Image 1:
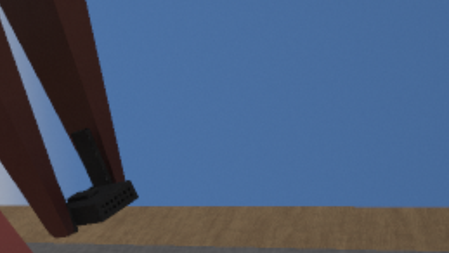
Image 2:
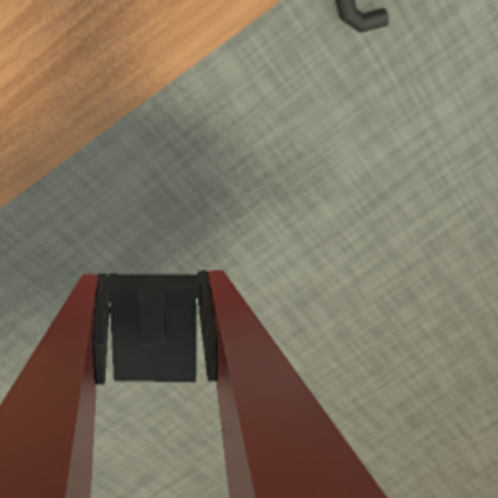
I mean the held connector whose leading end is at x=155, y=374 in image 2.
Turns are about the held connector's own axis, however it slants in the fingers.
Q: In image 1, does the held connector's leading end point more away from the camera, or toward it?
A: Toward
